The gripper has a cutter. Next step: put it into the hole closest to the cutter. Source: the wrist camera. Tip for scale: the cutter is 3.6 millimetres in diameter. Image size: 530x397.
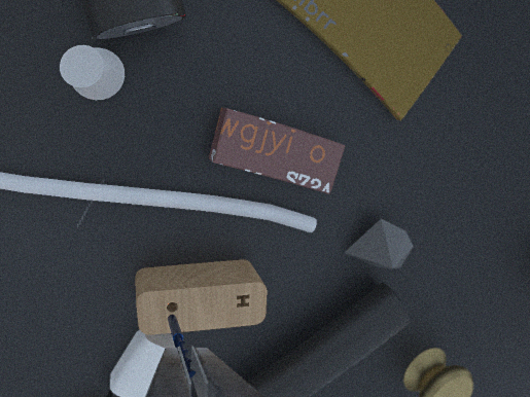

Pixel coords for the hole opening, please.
(172, 307)
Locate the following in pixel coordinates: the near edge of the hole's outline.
(171, 302)
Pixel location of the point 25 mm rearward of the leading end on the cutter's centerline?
(177, 336)
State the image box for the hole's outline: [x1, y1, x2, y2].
[166, 302, 177, 312]
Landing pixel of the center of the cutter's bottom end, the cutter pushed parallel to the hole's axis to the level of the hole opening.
(171, 315)
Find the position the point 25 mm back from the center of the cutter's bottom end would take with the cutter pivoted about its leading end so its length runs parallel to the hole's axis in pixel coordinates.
(178, 355)
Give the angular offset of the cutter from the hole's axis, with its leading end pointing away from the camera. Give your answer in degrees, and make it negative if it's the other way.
15.9
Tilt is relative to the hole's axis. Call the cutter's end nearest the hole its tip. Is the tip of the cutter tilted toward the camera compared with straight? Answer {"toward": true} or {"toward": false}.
{"toward": false}
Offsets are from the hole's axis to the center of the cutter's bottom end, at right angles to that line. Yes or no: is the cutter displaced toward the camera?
No
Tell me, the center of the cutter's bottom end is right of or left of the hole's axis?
Left
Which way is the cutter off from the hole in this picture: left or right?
left
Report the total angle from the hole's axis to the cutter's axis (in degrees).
16.0
